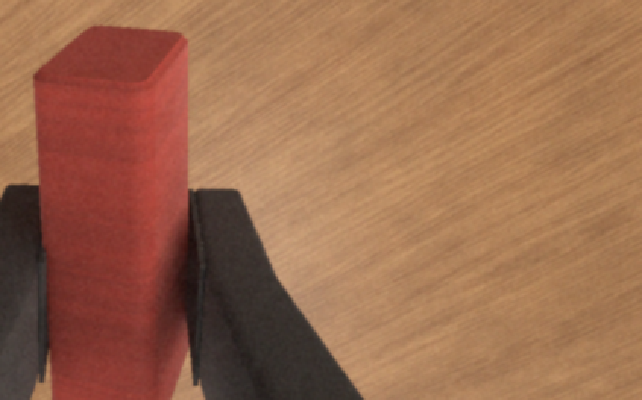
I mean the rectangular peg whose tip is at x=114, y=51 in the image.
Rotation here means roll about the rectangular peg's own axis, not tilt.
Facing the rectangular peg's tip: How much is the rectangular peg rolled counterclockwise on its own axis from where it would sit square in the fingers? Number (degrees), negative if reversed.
-18.5
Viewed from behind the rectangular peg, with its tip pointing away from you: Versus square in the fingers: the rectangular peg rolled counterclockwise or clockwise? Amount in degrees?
counterclockwise, 18.5 degrees
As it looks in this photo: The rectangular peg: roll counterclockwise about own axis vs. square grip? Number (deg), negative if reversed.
-18.5
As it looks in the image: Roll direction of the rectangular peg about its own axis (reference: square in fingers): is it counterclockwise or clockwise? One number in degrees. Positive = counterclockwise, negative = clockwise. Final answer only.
-18.5
